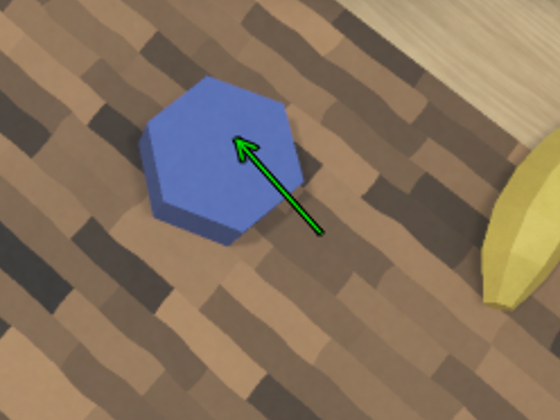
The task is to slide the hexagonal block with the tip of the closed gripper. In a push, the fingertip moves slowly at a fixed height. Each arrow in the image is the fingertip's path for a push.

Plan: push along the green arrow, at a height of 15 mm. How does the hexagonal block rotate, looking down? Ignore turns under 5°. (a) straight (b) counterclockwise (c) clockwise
b
